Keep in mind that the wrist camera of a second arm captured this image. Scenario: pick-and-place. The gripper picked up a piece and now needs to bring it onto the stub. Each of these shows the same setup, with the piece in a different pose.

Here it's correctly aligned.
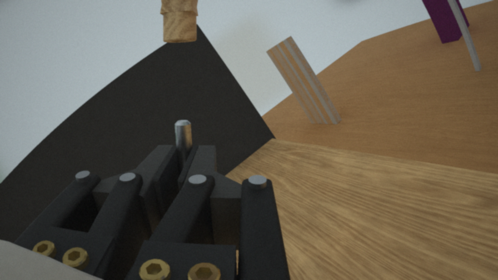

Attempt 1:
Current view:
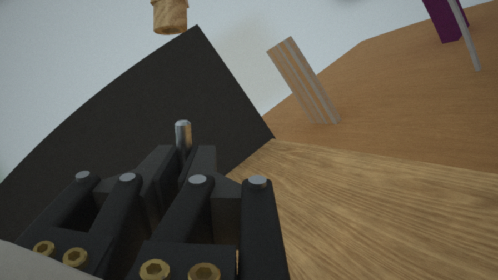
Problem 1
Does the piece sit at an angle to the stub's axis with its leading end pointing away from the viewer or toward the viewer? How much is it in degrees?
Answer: 8 degrees toward
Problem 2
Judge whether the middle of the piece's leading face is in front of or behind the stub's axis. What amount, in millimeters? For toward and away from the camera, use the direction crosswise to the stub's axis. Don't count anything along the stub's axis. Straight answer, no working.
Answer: 2 mm in front
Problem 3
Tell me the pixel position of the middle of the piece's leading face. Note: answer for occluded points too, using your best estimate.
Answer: x=170, y=30
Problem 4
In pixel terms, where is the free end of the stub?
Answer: x=182, y=121
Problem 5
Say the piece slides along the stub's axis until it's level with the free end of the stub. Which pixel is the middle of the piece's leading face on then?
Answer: x=173, y=122
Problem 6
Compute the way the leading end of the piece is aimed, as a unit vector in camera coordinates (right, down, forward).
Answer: [0.06, 0.99, 0.15]
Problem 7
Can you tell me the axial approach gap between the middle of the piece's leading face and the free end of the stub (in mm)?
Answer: 30

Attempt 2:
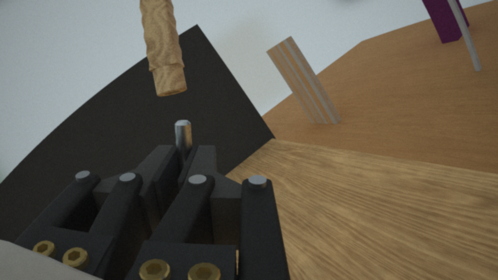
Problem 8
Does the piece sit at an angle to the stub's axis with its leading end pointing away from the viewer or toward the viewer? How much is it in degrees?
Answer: 13 degrees toward
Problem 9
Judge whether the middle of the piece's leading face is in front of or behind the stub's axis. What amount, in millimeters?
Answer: 6 mm behind
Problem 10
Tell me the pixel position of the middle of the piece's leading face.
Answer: x=172, y=92
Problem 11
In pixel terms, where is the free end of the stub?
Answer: x=182, y=121
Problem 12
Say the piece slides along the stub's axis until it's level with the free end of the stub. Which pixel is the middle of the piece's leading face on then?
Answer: x=173, y=118
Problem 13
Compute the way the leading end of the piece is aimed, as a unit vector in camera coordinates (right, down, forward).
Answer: [0.21, 0.97, 0.11]
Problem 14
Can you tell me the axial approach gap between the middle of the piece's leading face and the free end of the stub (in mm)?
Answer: 9

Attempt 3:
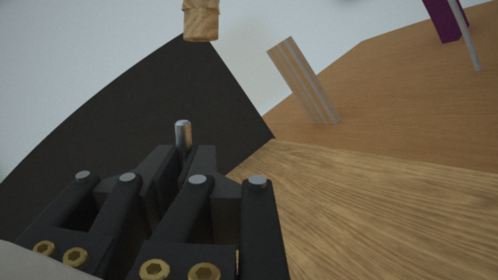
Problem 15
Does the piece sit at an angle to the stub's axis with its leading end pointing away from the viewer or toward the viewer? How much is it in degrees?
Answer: 2 degrees toward
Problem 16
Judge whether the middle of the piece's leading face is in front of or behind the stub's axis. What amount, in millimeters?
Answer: 5 mm in front
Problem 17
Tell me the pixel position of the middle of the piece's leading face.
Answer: x=200, y=39
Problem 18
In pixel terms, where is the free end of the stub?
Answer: x=182, y=121
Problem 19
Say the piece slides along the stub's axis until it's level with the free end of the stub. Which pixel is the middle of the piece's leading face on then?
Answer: x=202, y=123
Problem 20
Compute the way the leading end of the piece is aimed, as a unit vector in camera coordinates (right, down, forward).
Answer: [-0.01, 0.97, 0.24]
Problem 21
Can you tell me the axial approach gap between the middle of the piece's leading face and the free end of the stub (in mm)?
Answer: 27

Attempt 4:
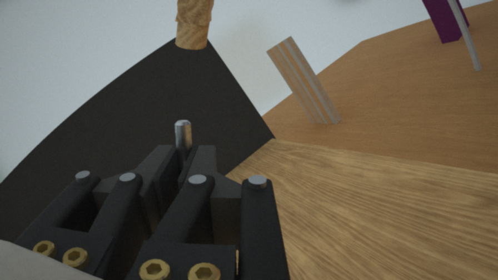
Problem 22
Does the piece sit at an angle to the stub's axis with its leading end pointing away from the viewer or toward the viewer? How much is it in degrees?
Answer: 22 degrees away
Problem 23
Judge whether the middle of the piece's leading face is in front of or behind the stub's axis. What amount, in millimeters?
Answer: 6 mm behind
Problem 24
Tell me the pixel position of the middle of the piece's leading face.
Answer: x=190, y=44
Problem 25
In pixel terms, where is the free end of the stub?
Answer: x=182, y=121
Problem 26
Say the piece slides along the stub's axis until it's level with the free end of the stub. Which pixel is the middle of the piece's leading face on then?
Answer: x=192, y=116
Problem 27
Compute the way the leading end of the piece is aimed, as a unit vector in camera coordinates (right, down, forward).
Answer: [-0.19, 0.79, 0.58]
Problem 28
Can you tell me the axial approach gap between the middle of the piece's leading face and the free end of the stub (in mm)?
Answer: 26

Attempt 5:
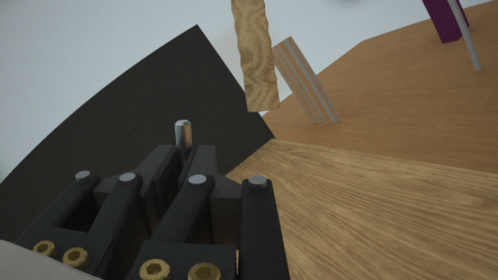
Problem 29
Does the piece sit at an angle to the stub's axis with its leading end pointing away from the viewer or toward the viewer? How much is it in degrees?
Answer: 4 degrees toward
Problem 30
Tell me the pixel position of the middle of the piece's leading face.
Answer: x=264, y=109
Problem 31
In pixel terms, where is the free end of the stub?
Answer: x=182, y=121
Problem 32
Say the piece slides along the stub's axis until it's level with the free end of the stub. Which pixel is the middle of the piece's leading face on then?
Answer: x=264, y=120
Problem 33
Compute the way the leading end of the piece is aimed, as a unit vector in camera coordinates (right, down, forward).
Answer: [0.16, 0.96, 0.22]
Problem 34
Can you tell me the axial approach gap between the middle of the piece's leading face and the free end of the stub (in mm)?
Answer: 4

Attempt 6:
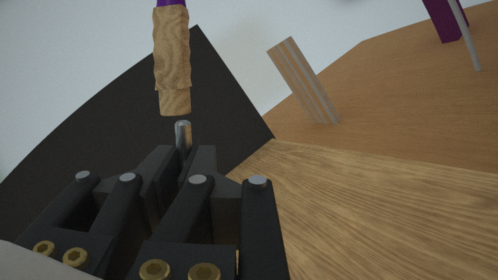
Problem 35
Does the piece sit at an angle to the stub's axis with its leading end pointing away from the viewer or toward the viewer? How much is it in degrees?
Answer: 1 degree toward
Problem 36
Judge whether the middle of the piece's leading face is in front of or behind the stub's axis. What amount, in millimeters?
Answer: 4 mm behind
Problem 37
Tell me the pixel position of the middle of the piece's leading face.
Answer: x=175, y=113
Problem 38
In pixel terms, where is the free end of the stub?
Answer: x=182, y=121
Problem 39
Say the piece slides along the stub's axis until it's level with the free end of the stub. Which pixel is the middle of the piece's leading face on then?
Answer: x=176, y=119
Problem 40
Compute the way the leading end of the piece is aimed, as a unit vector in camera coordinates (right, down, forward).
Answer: [0.03, 0.96, 0.27]
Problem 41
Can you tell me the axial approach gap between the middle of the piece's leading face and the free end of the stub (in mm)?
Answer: 2

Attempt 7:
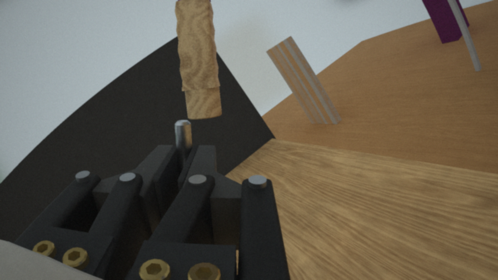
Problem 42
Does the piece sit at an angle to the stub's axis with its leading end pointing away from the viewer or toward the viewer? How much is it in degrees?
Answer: 4 degrees toward
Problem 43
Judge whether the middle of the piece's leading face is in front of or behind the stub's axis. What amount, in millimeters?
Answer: 6 mm in front
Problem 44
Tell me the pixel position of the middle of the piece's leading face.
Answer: x=204, y=116
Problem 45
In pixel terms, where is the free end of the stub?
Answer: x=182, y=121
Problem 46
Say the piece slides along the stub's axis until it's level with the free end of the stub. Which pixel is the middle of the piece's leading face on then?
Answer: x=205, y=123
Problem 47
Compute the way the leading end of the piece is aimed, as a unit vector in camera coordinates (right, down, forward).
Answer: [0.09, 0.97, 0.24]
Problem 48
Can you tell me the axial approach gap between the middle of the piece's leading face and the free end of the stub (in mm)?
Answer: 2
